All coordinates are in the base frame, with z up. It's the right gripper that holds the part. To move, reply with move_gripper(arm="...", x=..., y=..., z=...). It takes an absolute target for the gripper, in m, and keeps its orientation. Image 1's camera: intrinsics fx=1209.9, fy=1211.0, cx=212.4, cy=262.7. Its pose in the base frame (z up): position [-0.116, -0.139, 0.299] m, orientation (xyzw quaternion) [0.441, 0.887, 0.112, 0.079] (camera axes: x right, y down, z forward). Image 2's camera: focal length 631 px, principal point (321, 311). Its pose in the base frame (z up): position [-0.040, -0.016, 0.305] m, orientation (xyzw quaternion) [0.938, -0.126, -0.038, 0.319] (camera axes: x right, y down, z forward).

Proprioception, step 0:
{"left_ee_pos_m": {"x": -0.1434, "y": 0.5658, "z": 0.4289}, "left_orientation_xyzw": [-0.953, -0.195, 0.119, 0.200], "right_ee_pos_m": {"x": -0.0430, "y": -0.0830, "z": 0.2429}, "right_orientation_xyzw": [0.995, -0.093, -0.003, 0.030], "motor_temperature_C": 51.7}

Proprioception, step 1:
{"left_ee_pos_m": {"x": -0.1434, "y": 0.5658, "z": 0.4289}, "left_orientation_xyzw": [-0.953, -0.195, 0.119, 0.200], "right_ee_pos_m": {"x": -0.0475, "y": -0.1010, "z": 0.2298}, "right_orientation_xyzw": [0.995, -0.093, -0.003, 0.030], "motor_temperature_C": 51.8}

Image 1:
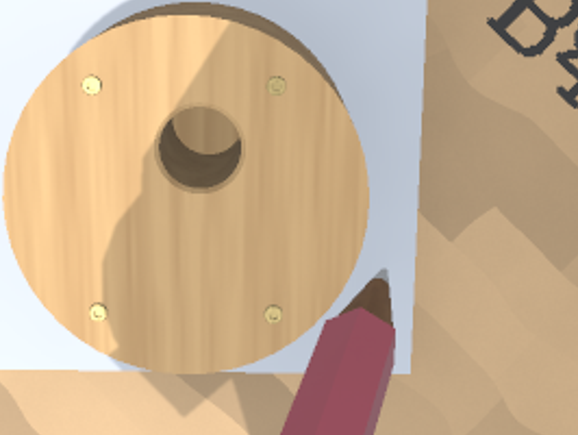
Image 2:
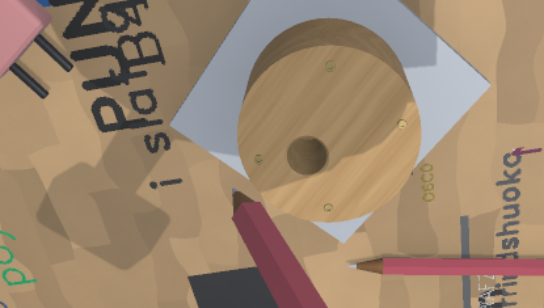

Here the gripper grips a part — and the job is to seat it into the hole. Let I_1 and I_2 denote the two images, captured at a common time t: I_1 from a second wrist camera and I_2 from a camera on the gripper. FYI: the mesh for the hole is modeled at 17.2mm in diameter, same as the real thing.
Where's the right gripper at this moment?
{"x": -0.0475, "y": -0.1010, "z": 0.2298}
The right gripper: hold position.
move_gripper(arm="right", x=-0.0475, y=-0.1010, z=0.2298)
